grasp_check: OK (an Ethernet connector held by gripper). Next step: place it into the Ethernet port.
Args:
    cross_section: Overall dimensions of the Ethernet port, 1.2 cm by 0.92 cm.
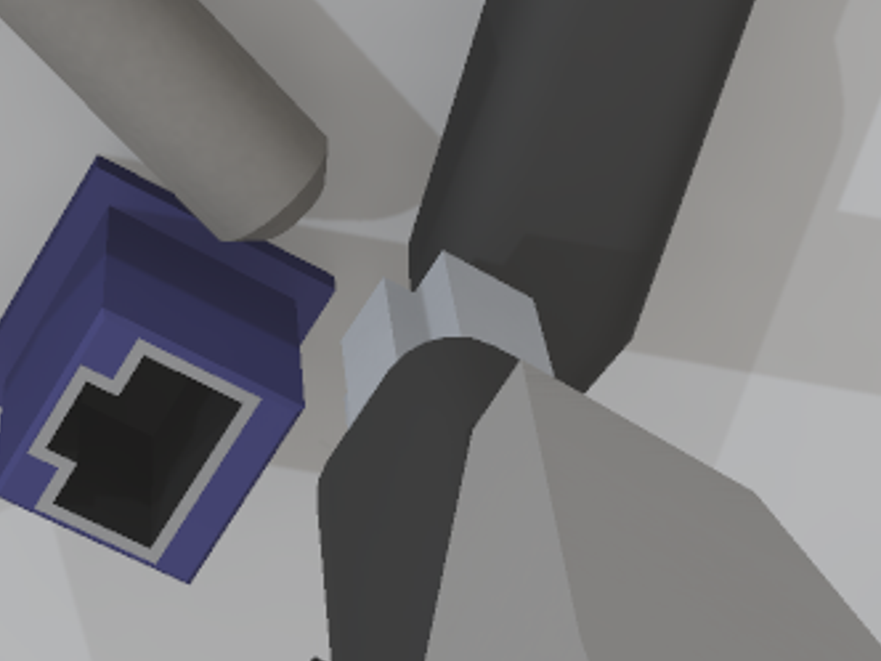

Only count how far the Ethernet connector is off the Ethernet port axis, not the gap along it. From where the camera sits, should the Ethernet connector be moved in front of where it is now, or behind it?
behind
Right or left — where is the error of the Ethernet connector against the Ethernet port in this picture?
Right
